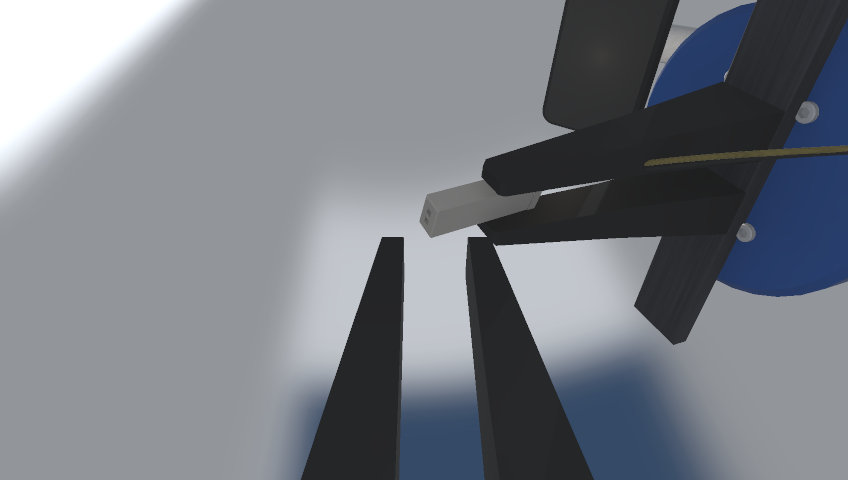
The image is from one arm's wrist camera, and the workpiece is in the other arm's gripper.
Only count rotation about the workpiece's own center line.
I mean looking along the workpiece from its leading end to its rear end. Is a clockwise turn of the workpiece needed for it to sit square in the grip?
no

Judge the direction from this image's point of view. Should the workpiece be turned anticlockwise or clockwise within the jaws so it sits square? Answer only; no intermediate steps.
anticlockwise

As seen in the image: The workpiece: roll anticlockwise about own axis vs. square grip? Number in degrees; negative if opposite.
-13.6

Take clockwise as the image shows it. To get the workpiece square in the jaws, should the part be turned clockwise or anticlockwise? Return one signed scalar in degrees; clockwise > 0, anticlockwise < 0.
-13.6
